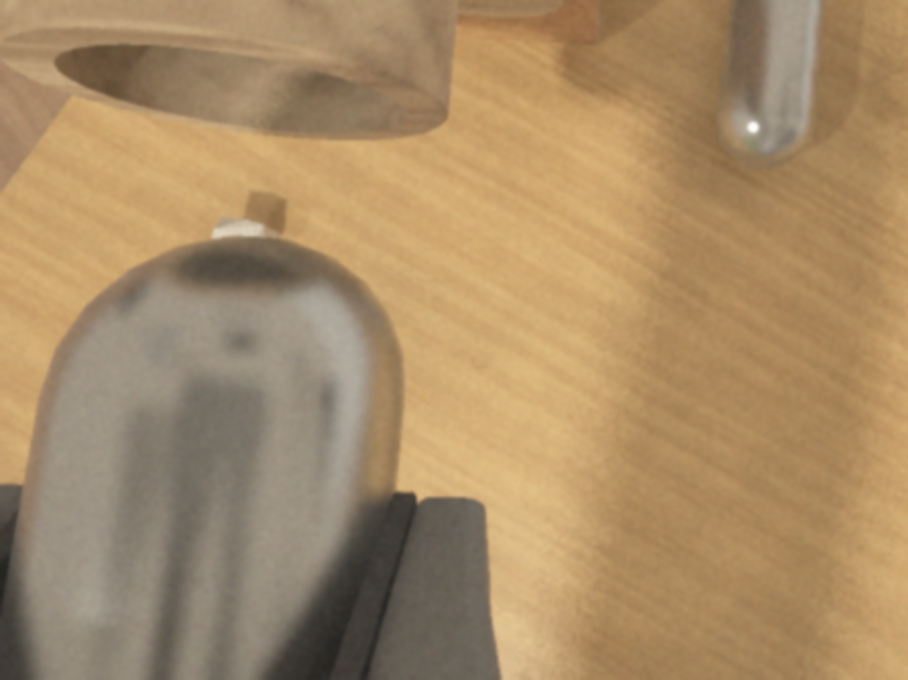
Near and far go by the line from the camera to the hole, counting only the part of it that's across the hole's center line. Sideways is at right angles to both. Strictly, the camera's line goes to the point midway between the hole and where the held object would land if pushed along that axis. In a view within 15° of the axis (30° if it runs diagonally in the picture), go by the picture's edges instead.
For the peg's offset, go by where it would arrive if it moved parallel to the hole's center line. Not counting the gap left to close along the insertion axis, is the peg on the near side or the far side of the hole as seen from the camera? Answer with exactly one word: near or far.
near
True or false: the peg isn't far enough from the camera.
True
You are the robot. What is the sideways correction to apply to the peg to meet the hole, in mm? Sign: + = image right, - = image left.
-2 mm
